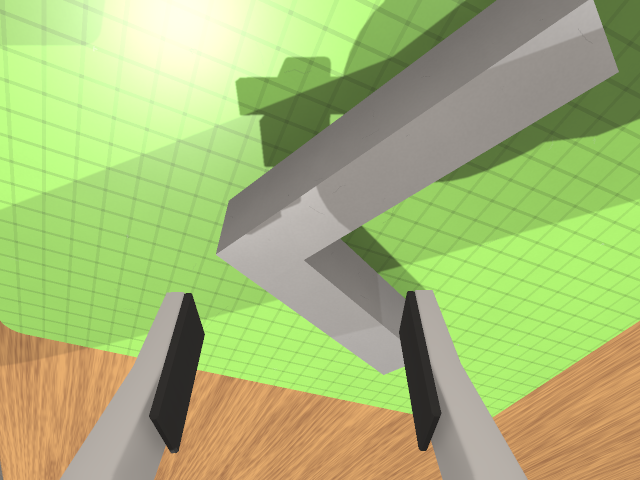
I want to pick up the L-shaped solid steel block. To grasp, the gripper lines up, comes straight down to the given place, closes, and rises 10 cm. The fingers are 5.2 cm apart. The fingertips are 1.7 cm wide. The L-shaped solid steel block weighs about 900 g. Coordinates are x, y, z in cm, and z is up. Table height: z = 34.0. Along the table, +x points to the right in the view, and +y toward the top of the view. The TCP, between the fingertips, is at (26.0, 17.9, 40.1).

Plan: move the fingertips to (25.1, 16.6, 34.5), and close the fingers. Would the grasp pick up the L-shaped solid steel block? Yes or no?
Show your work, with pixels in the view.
Open fingertips: (214, 216) and (353, 215)
Their height above the table: 0.5 cm
Way in: clear.
The fingers overlap it by 2.4 cm from their tips.
Width at the pads: 3.8 cm
Once gripped, the pads press on it about 20° from head-on.
Weight: about 900 g
Center of mass: (364, 219), 3.1 cm horizontally from the middle of where it's gripped
The pads can hold that.
Answer: Yes

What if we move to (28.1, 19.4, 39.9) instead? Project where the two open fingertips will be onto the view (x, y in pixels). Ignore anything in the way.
(278, 270) and (497, 268)

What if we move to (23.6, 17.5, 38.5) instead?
(131, 280) and (311, 278)

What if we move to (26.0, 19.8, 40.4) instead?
(181, 272) and (414, 270)

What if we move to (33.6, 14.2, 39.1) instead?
(456, 359) and (613, 357)

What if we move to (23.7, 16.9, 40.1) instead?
(122, 338) and (313, 336)

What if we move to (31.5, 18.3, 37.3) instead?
(400, 230) and (575, 228)

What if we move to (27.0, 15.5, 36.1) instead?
(262, 267) and (405, 265)

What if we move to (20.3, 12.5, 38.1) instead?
(86, 362) and (225, 360)
